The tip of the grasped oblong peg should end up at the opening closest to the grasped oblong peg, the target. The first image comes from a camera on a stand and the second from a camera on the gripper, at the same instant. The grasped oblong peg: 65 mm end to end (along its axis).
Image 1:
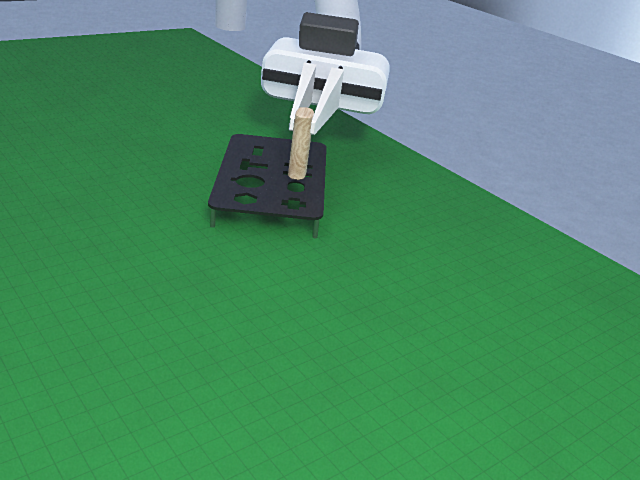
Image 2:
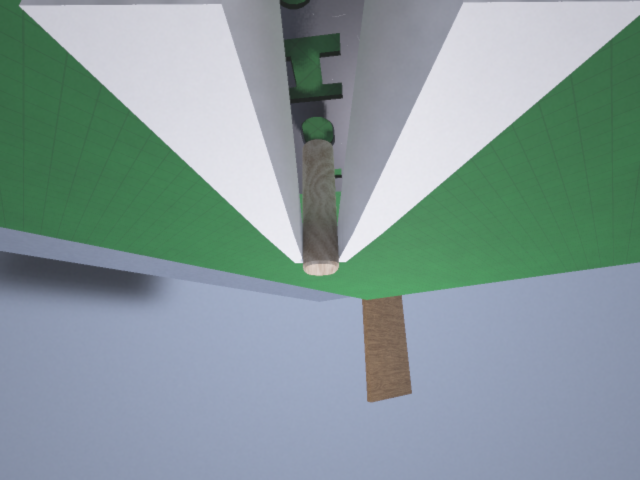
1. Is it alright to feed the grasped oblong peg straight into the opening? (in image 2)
No. Roll the grasped oblong peg 7.2° anticlockwise, as seen from its back end. Then slide it straight in.
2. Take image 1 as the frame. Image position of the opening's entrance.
(296, 185)
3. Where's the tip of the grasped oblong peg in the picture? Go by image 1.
(297, 174)
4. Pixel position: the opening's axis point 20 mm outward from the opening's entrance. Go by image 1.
(297, 167)
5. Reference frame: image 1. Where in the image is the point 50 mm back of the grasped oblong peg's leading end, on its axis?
(303, 126)
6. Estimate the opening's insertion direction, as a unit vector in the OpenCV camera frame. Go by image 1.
[-0.10, 0.86, 0.50]
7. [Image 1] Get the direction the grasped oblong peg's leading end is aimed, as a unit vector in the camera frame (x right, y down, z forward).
[-0.13, 0.84, 0.53]
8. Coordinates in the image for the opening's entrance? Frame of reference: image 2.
(318, 135)
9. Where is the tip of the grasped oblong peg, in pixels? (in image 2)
(317, 153)
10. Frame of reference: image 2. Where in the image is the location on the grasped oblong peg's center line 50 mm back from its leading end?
(320, 239)
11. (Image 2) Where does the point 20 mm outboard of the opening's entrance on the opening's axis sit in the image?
(317, 165)
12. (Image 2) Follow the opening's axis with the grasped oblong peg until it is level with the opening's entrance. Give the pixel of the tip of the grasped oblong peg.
(317, 135)
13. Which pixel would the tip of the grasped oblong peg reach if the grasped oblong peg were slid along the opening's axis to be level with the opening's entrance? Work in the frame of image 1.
(295, 185)
